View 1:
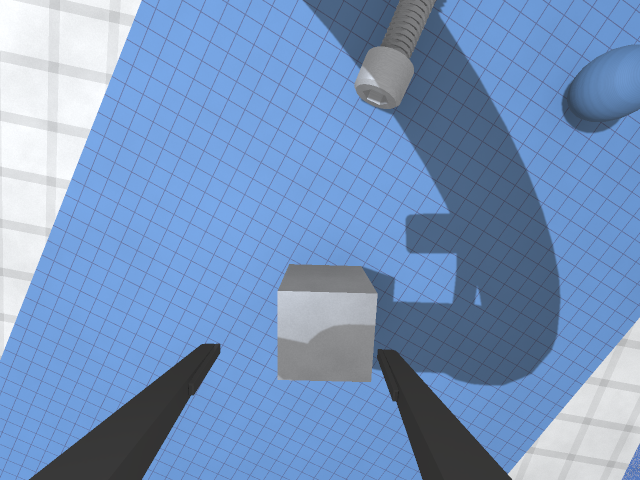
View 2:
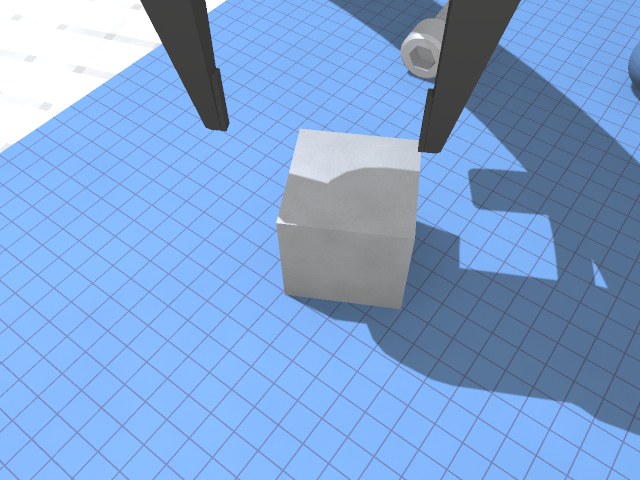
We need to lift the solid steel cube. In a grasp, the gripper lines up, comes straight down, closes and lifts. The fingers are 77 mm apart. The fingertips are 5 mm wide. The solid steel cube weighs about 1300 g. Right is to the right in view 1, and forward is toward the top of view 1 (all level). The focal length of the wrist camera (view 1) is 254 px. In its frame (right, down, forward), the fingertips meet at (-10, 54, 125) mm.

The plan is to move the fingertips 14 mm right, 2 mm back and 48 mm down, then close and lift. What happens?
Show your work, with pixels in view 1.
Open fingertips: (269, 308) and (382, 312)
Their height above the table: 25 mm
Way in: clear.
The fingers overlap it by 30 mm from their tips.
Width at the pads: 54 mm
Once gripped, the pads press on it head-on.
Weight: about 1300 g
Center of mass: (324, 315), 2 mm horizontally from the middle of where it's gripped
The pads can hold that.
Answer: It's held firmly, and lifts cleanly.

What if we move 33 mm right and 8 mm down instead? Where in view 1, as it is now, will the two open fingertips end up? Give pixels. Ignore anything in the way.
(288, 338) and (435, 343)

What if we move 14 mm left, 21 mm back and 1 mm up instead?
(195, 387) and (348, 392)

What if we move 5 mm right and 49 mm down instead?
(255, 305) and (368, 308)

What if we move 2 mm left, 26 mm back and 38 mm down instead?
(242, 349) and (359, 353)
